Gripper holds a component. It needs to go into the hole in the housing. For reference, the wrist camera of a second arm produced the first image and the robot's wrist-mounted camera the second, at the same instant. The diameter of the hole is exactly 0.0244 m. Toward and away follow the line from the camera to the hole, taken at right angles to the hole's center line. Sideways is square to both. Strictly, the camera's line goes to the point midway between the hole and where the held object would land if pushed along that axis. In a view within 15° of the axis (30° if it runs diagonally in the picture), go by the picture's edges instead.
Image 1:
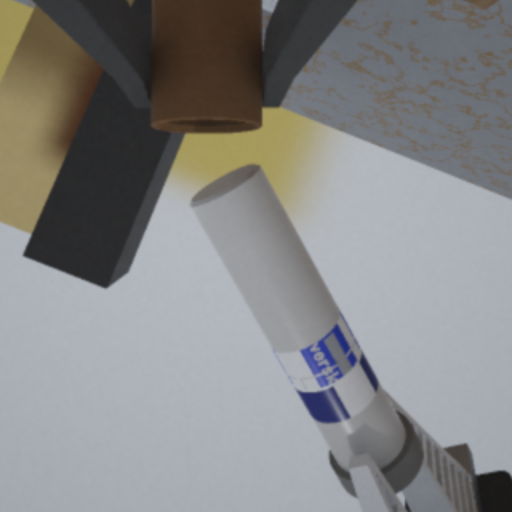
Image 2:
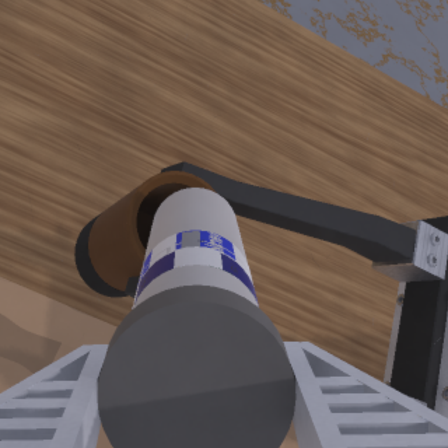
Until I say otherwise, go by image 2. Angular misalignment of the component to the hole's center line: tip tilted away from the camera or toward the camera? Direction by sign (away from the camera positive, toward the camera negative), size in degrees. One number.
30

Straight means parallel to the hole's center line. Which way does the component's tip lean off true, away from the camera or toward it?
Away

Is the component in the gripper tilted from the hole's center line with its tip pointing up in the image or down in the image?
up

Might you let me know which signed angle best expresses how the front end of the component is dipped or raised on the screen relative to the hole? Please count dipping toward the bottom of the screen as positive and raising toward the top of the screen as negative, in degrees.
-12°

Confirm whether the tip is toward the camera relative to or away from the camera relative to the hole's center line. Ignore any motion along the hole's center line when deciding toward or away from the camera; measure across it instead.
toward

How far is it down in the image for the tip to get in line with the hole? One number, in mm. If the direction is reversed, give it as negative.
-3

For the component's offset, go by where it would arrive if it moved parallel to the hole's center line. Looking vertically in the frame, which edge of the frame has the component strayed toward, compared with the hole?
The bottom edge

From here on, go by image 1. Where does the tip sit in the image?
x=223, y=182

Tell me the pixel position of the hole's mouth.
x=207, y=127

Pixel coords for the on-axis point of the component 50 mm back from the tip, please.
x=307, y=331

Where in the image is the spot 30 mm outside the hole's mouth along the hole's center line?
x=206, y=236

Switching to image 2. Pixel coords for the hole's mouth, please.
x=179, y=223

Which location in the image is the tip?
x=195, y=228

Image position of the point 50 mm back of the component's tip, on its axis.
x=195, y=287

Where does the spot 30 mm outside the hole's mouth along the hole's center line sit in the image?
x=221, y=201

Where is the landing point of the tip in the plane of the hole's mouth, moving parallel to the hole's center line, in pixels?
x=175, y=237

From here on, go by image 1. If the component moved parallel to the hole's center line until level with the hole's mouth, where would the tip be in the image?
x=223, y=127
